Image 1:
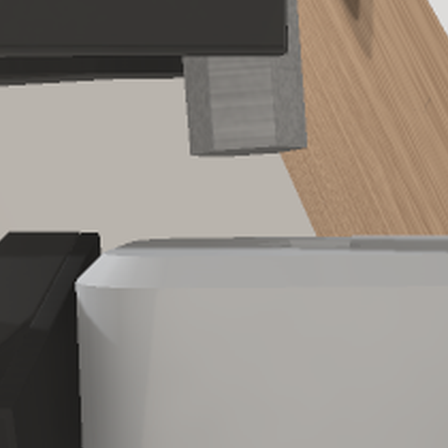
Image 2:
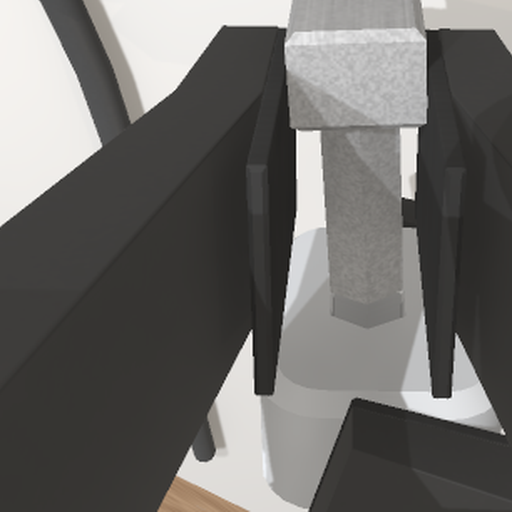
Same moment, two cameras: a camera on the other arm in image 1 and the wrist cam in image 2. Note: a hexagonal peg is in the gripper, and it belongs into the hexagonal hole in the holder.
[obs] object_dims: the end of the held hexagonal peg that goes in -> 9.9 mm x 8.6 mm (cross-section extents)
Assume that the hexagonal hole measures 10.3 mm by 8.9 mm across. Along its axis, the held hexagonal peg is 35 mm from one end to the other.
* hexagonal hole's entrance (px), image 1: [320, 243]
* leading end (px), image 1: [249, 151]
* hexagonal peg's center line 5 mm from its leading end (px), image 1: [244, 91]
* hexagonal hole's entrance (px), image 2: [367, 302]
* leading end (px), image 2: [366, 278]
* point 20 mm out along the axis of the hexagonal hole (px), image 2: [370, 164]
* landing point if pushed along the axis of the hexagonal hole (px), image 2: [365, 331]
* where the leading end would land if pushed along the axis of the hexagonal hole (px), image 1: [250, 243]

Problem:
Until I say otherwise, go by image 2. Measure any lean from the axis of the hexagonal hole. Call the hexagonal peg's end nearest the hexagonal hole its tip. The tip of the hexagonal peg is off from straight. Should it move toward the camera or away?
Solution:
toward

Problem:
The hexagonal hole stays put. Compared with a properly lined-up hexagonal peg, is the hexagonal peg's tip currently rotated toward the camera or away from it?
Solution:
The tip is rotated 4° away from the camera.

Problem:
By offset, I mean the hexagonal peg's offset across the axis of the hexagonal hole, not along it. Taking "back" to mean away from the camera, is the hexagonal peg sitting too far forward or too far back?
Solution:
too far forward

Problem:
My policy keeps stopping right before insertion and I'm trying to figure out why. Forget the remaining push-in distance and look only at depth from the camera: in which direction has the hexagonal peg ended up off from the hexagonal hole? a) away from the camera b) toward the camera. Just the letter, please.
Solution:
b
